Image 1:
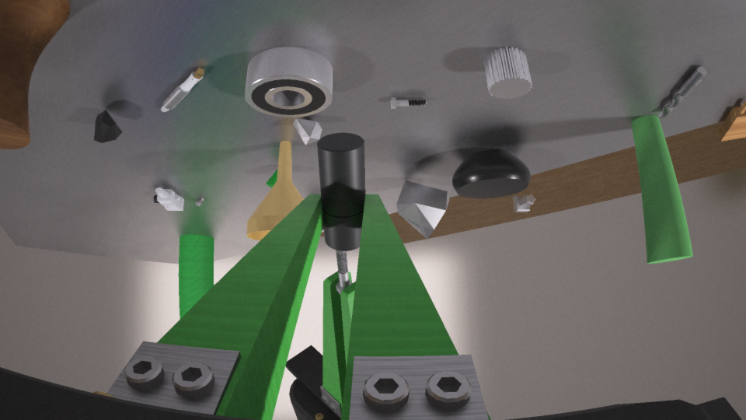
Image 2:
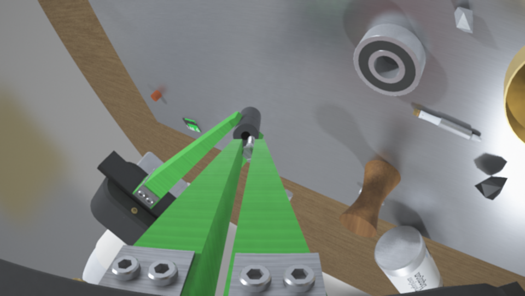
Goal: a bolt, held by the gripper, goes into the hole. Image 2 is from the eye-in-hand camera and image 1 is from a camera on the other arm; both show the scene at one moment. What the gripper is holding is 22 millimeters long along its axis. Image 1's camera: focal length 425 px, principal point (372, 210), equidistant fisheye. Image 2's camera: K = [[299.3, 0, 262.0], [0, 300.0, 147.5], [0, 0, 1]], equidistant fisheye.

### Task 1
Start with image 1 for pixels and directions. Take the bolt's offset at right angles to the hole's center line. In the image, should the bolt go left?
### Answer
No
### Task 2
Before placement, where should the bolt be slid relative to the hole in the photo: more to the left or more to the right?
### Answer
It should be slid more to the right.
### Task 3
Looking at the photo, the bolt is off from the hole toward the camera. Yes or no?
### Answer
No
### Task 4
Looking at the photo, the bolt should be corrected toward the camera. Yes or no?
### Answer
Yes
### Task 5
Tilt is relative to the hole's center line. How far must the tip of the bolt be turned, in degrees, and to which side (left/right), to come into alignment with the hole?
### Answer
2 degrees, right
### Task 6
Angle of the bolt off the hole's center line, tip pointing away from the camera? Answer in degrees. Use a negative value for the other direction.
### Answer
-2
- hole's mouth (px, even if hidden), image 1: (345, 239)
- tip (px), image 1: (340, 249)
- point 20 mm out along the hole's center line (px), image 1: (347, 280)
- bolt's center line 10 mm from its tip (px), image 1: (342, 268)
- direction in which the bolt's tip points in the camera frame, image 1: [-0.04, -0.83, -0.56]
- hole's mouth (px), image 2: (245, 135)
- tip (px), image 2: (251, 139)
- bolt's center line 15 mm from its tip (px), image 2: (249, 148)
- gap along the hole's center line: 7.0 mm
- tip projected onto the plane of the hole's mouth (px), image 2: (252, 135)
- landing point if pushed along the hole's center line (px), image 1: (339, 234)
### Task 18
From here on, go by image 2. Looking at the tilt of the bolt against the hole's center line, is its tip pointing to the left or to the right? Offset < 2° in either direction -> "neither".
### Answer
neither
